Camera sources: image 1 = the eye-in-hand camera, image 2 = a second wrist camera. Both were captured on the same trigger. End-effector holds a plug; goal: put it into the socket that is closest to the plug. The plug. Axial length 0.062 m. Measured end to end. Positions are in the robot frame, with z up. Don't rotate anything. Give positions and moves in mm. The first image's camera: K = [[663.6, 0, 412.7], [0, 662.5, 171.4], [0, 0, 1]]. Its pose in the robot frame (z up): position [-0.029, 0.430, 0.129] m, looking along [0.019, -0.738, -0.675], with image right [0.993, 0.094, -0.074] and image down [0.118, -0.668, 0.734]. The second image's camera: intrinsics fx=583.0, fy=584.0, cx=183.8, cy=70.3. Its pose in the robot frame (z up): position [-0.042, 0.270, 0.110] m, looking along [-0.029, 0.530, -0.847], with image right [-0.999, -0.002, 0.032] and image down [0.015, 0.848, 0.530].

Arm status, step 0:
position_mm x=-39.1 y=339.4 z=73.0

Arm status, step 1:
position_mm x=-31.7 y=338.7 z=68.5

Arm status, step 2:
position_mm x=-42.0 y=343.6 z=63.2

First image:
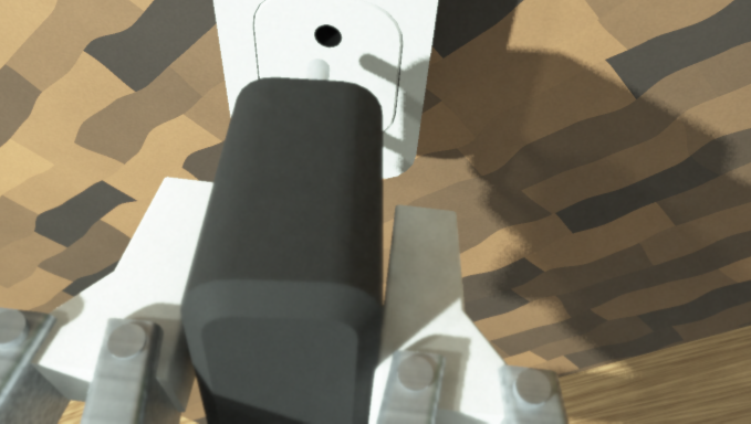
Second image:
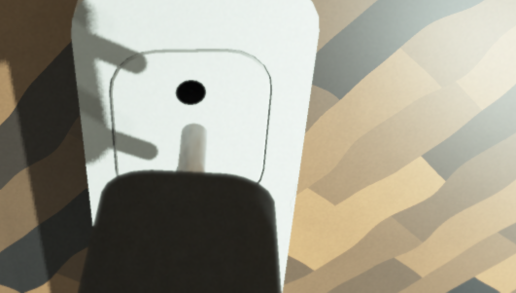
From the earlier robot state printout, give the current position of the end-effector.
x=-42.0 y=343.6 z=63.2
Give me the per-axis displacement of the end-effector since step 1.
x=-10.3 y=4.9 z=-5.3
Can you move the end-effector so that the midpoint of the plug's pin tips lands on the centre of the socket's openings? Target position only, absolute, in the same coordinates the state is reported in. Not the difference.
x=-41.8 y=343.6 z=52.7
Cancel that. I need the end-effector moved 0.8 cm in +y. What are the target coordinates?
x=-42.0 y=351.6 z=63.2
